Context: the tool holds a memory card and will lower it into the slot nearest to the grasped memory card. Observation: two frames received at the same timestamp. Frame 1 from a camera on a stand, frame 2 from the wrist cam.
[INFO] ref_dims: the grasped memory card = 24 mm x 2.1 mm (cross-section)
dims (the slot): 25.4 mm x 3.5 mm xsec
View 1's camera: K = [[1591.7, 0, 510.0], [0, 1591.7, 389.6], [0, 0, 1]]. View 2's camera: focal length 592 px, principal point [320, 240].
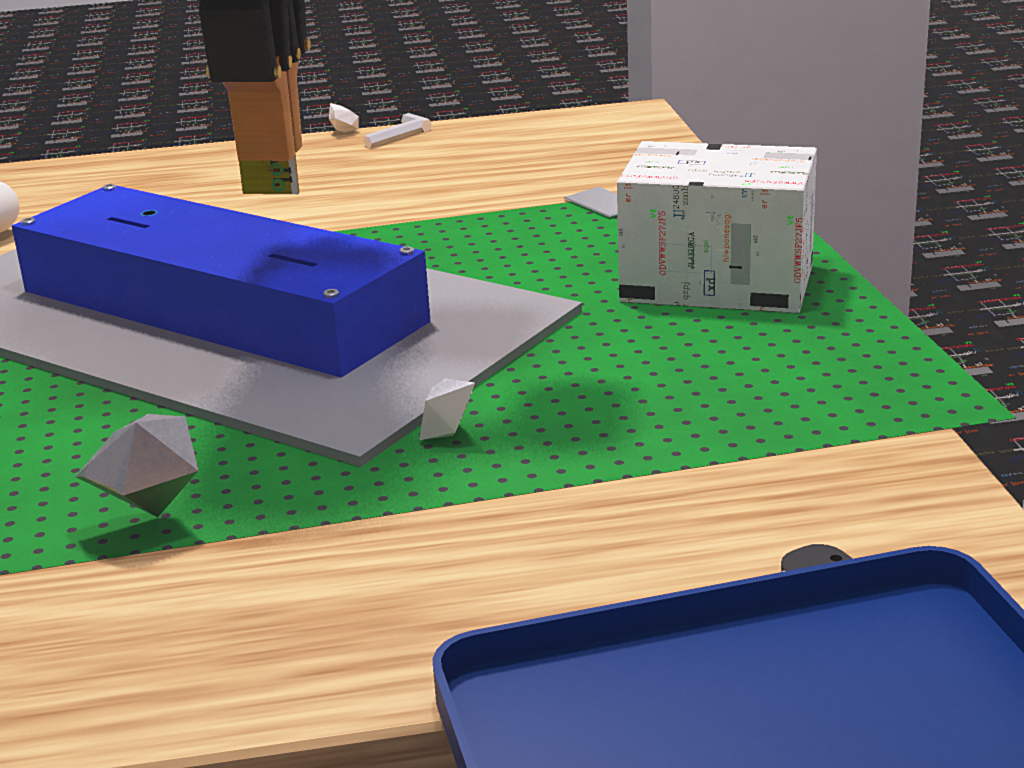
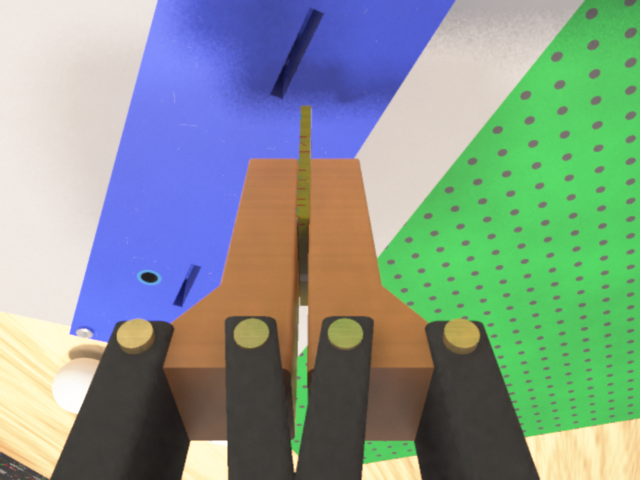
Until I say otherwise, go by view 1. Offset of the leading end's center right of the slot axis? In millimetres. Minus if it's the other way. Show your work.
Leading end at [271, 193], slot at [292, 259]
Gap along the axis ≈ 30.7 mm
Pushed straight in, it lands at [279, 262]
Its miss has a component of 13.1 px left
Scale that way ≈ 2.38 px/mm
Offset = 13.1 / 2.38 = 5.5 mm
Answer: -5.5
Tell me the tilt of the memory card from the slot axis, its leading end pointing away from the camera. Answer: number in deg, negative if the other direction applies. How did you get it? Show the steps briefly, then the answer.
If it were straight, the memory card would be seen about 71° from end-on
It's seen about 71° from end-on
Its rear end leans 71 - 71 = 0°
Answer: 0
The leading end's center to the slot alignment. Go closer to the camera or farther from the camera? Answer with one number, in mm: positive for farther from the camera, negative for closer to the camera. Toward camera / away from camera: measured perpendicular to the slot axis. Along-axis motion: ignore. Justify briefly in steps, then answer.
View 1: leading end at [271, 193], slot at [292, 259]
View 2: leading end at [307, 152], slot at [295, 56]
Let g be the gap along the axis, d the offset away from view 1's camera, and s the offset to the right in view 1
s ≈ -5.5 mm
In view 1 it looks 28.1 mm out along the axis: 0.93 g + 0.37 d = 28.1
In view 2 it looks 3.0 mm across the axis (right is positive): -0.93 d - 0.37 s = 3.0
Solving: g = 30.6 mm, d = -1.0 mm
Answer: 1.0
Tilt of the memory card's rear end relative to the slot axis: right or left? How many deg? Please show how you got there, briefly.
Leading end at [271, 193]
10 mm back along its center line: [268, 170]
If it were straight, that would be at [268, 170]
The difference has a component of 0.3 px right
At about 2.45 px/mm, that's 0.3 / 2.45 = 0.1 mm
Its rear end leans asin(0.1 / 10) = 1° that way, so its leading end points left
Answer: 1 degree right
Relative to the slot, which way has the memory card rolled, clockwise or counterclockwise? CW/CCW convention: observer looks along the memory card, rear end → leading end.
Counterclockwise
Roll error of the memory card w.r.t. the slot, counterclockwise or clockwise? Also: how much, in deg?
25 degrees counterclockwise
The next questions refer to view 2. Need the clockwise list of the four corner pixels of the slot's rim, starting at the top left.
[310, 7], [324, 13], [282, 99], [270, 94]
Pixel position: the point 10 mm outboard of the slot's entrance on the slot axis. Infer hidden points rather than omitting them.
[295, 79]
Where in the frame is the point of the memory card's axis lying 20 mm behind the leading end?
[305, 218]
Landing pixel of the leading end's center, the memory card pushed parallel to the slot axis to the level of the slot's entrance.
[307, 74]
